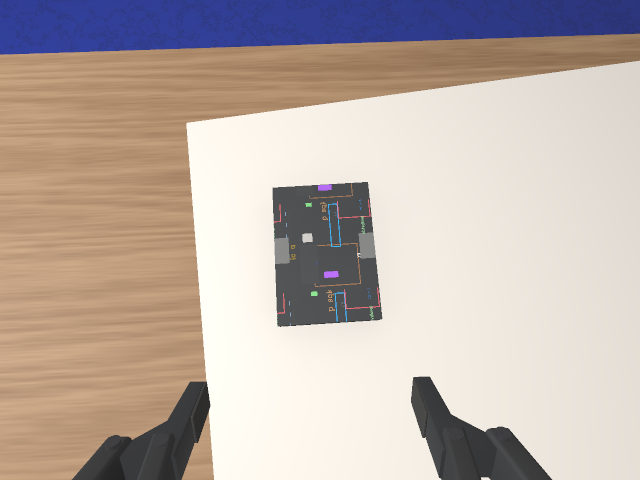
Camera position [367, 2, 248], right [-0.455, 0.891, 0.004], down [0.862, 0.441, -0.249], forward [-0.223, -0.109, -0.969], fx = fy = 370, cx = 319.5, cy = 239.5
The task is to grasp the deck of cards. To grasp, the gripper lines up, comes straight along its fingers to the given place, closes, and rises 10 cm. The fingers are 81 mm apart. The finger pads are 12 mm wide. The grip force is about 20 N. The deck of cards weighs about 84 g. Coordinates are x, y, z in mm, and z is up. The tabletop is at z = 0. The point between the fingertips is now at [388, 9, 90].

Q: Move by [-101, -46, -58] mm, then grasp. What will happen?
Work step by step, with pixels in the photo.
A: Open fingertips: [257, 189] and [386, 186]
Their height above the table: 32 mm
Way in: clear.
Between the pads: nothing. They close 13 mm short of it.
Answer: The fingers miss it, and close on air.

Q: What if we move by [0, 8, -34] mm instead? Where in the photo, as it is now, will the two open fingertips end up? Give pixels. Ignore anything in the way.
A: [242, 390] and [409, 387]

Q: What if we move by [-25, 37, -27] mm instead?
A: [319, 372] and [489, 369]

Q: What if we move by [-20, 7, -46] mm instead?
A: [265, 350] and [418, 347]
